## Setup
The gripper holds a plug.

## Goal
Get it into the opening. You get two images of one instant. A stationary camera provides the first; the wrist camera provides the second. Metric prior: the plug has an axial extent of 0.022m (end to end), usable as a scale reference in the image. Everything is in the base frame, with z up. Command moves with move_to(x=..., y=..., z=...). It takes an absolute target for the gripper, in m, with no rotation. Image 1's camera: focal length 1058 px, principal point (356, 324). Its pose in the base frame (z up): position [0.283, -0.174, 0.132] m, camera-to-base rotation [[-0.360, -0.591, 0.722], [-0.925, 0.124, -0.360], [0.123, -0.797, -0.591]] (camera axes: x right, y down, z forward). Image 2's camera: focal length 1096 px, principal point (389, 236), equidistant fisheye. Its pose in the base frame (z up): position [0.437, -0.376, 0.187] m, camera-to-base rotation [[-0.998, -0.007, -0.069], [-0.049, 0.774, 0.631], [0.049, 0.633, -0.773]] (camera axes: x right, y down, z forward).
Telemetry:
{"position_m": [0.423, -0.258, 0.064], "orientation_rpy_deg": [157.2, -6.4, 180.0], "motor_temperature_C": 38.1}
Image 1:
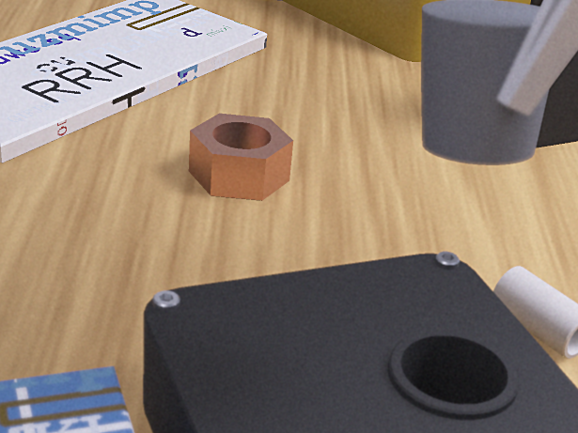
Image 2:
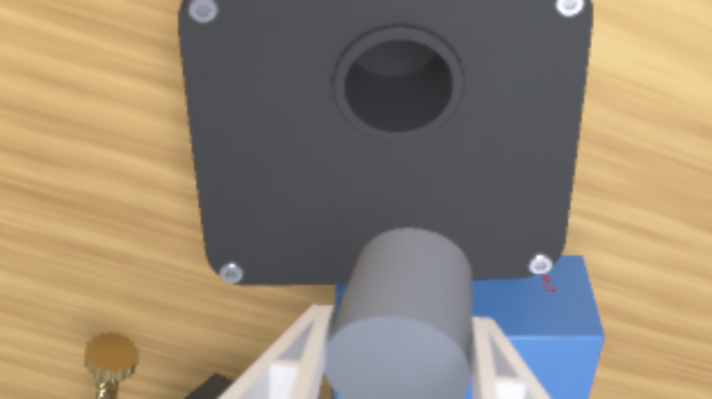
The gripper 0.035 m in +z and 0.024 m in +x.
move_to(x=0.447, y=-0.258, z=0.099)
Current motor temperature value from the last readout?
38.1 C
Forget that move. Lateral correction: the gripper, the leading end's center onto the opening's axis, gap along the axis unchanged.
move_to(x=0.423, y=-0.263, z=0.064)
